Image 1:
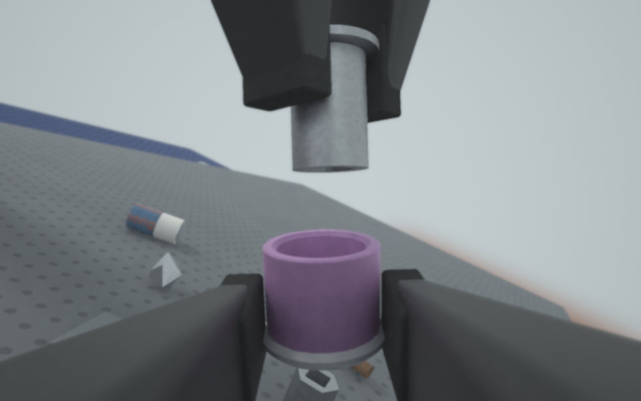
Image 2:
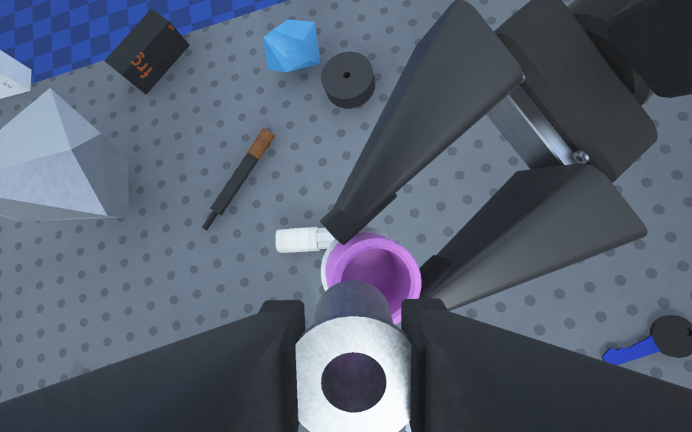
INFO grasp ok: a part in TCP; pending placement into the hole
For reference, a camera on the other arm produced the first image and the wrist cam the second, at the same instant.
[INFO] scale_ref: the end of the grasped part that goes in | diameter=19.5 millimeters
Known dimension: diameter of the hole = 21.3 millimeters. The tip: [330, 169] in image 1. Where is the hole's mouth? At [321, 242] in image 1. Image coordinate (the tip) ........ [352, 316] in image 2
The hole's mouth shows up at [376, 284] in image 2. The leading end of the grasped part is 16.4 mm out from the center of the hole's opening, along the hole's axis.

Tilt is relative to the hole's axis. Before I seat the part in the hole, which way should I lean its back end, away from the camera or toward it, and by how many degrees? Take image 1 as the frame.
Toward the camera, by 10 degrees.
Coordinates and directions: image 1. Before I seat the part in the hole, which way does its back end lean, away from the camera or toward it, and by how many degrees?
Away from the camera, by 10 degrees.
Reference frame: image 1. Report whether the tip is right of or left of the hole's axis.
Right
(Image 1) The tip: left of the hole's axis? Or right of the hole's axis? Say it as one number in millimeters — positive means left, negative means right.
-2.7
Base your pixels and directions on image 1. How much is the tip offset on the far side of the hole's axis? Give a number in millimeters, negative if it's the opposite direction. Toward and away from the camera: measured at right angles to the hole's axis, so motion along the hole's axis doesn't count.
10.1
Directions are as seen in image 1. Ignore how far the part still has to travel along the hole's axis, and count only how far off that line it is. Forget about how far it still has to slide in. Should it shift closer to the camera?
Yes
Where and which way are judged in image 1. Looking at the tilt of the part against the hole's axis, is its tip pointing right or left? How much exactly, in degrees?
0 degrees
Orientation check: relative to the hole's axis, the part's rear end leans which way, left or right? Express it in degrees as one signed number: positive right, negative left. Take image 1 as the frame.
0
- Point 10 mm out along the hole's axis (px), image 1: [320, 201]
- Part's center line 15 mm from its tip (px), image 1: [328, 110]
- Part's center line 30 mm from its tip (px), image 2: [353, 379]
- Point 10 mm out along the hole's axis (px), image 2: [383, 292]
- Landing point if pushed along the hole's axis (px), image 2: [345, 300]
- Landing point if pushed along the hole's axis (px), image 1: [331, 232]
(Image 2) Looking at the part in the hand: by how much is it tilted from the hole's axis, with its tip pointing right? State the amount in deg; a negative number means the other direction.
8
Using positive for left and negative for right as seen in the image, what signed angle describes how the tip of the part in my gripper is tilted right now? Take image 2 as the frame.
-8°
